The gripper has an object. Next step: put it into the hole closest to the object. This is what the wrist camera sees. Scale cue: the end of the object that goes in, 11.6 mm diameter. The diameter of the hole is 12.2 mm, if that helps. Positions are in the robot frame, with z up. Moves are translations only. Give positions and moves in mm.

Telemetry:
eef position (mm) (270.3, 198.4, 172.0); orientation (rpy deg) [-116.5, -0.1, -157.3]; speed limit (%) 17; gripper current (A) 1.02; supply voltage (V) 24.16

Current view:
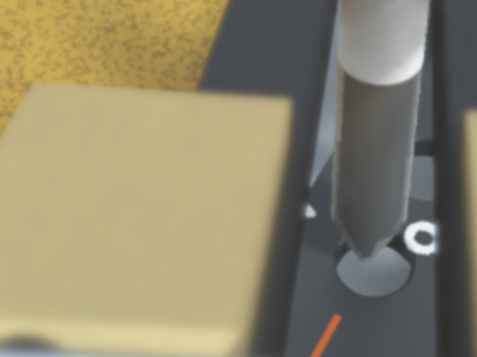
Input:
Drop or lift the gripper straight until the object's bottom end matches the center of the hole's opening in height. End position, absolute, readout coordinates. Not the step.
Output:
(270.3, 198.4, 169.9)
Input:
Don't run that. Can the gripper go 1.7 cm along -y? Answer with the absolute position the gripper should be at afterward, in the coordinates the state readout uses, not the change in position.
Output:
(270.3, 181.4, 172.0)
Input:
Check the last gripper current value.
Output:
1.02 A
